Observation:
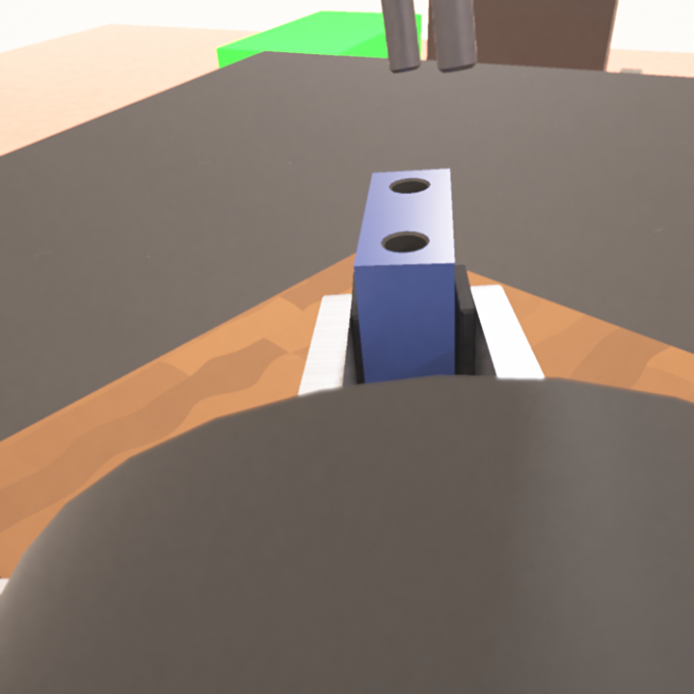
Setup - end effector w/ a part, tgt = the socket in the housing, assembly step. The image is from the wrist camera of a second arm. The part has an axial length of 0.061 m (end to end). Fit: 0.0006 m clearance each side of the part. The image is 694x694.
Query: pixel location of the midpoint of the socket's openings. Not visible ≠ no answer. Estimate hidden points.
[407, 211]

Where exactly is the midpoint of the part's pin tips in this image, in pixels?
[429, 70]

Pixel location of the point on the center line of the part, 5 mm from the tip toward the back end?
[424, 26]

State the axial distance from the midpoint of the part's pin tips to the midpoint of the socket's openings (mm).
18.4

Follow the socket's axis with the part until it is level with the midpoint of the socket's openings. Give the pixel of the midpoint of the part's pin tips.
[431, 209]

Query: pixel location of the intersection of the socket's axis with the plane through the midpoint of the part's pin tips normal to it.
[401, 73]

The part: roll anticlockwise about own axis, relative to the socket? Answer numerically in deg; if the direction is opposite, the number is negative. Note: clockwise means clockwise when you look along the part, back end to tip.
21

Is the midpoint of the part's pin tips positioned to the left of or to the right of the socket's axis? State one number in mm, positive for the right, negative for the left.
3.4

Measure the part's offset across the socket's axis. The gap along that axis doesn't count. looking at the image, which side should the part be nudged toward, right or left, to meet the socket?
left

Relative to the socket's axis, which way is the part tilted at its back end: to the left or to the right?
left

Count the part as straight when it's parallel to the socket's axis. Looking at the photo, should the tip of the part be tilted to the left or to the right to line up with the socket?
To the left.

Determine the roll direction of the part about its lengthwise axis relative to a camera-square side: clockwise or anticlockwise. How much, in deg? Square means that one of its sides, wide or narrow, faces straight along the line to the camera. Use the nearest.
19° anticlockwise

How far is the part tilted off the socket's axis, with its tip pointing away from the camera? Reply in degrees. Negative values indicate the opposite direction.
-10

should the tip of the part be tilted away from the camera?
yes
